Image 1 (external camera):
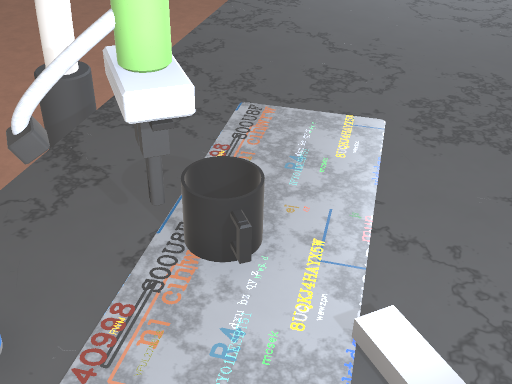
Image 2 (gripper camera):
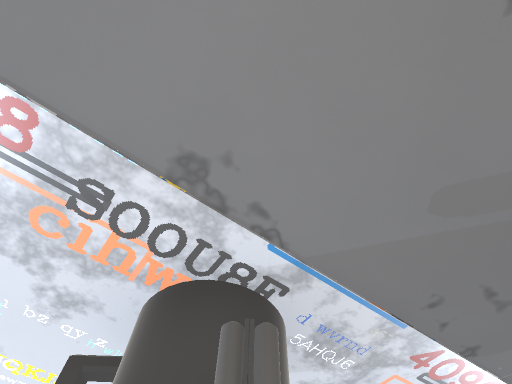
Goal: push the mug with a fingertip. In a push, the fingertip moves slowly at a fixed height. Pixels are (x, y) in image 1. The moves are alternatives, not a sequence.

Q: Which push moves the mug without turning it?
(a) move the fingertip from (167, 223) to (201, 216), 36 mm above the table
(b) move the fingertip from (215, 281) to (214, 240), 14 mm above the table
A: (a)

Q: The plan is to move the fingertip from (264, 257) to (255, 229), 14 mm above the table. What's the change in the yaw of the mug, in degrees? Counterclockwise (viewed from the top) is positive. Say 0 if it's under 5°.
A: 25

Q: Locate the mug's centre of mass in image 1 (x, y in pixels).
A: (224, 216)

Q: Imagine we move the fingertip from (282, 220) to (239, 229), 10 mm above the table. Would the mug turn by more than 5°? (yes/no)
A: no

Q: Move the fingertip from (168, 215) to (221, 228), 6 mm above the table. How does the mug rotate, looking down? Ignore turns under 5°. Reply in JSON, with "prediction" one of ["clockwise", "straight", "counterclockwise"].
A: {"prediction": "clockwise"}

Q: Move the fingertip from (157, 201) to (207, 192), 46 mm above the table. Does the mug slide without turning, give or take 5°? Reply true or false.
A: false

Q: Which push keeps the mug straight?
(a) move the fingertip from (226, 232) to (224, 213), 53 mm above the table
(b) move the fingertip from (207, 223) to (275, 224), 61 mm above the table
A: (a)
